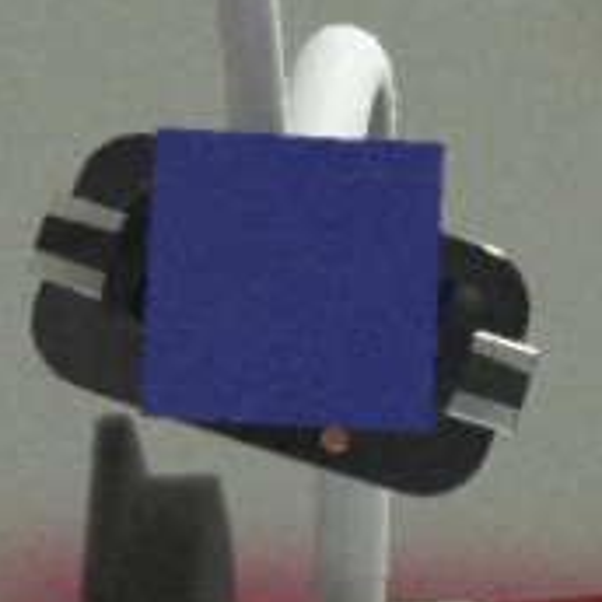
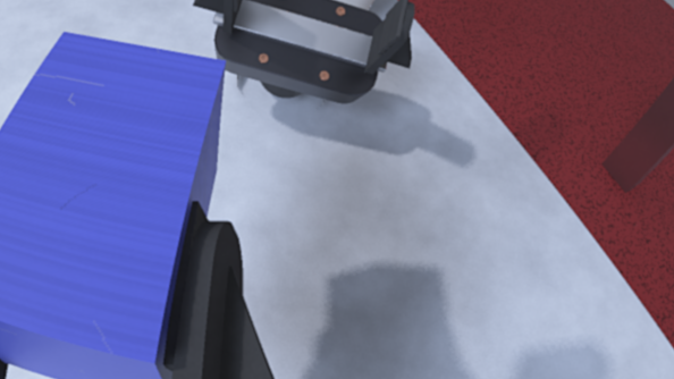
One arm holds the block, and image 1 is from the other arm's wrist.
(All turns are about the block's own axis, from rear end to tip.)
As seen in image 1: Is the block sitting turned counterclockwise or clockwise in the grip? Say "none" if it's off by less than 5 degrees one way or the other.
counterclockwise

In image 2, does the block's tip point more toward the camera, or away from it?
away

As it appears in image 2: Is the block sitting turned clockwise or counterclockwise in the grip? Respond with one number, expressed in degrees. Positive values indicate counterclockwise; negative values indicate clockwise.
-15

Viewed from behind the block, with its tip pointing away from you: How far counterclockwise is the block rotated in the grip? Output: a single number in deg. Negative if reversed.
-15
